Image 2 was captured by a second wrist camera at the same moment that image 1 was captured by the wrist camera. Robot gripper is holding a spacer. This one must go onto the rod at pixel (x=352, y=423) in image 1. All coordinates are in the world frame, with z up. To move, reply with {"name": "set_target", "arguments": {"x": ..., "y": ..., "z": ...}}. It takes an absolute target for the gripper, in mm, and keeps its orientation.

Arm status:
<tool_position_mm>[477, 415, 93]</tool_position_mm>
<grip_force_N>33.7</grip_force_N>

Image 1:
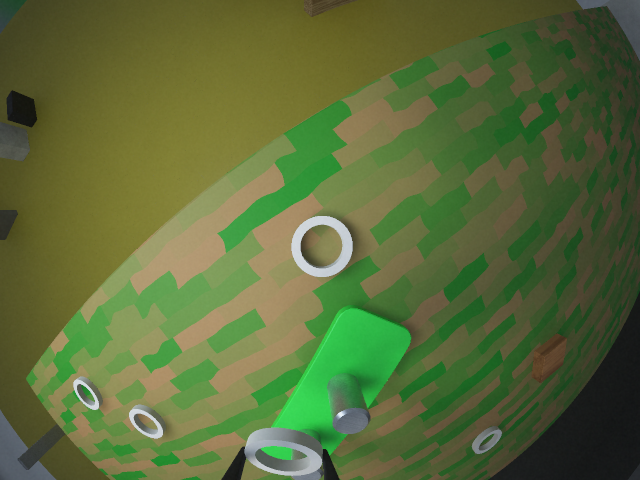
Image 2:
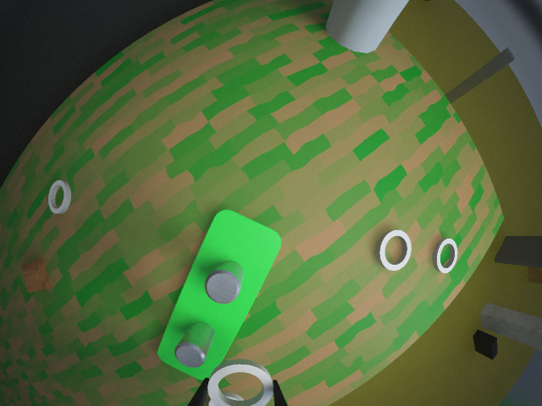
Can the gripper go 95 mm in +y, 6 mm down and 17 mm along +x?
{"name": "set_target", "arguments": {"x": 494, "y": 510, "z": 87}}
